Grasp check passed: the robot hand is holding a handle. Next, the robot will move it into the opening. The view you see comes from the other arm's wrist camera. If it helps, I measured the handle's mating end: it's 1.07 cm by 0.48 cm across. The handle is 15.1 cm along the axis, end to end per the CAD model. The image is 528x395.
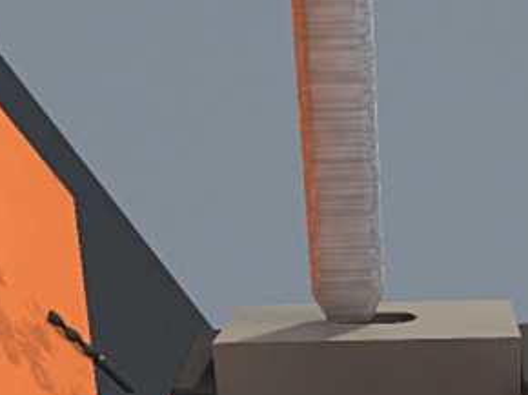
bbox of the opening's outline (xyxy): [333, 311, 416, 324]
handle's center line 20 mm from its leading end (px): (342, 182)
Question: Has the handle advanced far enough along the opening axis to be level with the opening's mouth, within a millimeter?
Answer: yes
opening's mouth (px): (374, 318)
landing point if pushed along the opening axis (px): (350, 320)
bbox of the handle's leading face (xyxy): [328, 316, 371, 322]
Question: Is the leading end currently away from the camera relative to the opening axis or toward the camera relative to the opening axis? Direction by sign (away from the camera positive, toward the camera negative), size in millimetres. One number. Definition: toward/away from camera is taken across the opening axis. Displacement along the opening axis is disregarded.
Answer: -0.8
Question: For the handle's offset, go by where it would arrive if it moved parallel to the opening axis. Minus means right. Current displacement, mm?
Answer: 3.7 mm
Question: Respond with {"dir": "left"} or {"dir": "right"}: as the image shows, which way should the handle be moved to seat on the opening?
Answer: {"dir": "right"}
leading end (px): (350, 319)
